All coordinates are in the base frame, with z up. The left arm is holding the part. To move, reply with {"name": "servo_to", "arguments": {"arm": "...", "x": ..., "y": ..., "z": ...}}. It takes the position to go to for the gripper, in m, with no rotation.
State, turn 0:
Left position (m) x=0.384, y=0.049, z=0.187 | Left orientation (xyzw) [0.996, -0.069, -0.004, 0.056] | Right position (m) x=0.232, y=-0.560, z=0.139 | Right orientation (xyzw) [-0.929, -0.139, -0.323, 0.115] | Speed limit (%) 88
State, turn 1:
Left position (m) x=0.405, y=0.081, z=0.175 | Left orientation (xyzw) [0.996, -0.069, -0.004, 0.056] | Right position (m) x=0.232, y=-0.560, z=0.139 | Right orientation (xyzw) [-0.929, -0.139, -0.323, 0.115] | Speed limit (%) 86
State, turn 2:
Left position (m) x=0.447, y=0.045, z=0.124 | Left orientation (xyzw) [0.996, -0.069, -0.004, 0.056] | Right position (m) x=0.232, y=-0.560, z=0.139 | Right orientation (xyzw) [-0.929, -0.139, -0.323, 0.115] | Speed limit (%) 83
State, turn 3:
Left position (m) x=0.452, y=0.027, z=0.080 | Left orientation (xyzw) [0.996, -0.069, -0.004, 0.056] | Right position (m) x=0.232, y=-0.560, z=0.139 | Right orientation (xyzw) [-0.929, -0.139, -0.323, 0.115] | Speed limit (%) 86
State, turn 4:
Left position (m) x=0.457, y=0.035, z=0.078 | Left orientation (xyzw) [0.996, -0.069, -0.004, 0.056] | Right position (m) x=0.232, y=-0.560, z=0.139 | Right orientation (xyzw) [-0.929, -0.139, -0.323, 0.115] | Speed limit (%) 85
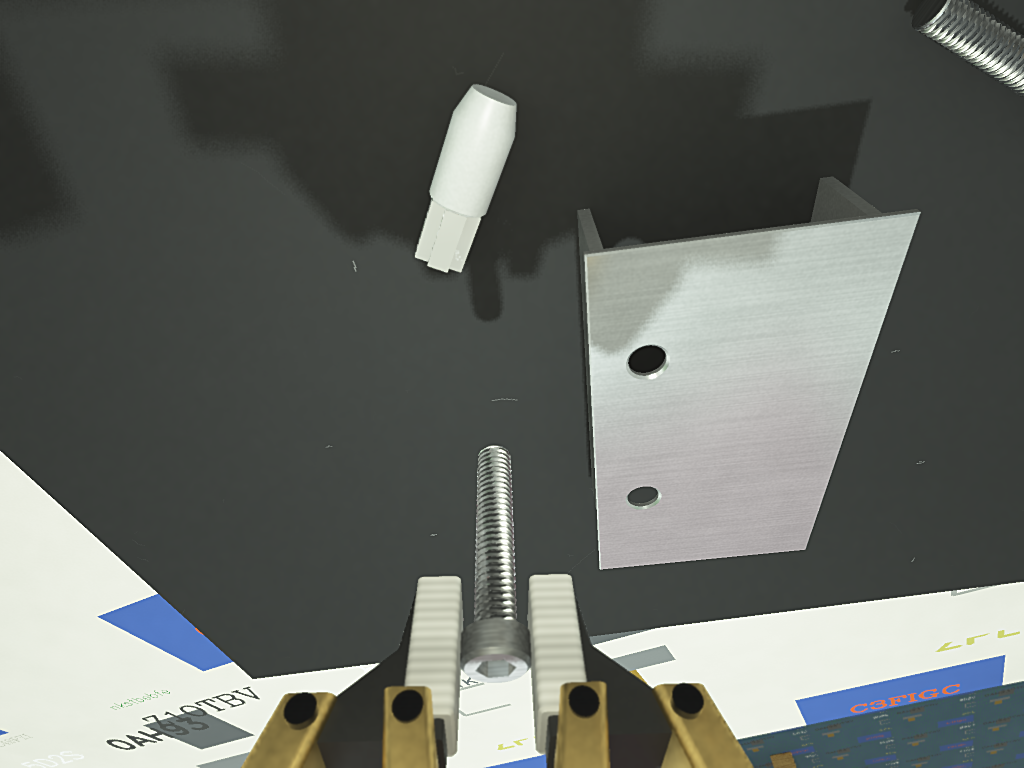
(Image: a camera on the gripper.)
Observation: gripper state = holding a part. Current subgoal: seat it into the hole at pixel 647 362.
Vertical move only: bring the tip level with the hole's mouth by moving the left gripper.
{"name": "servo_to", "arguments": {"arm": "left", "x": 0.457, "y": 0.035, "z": 0.069}}
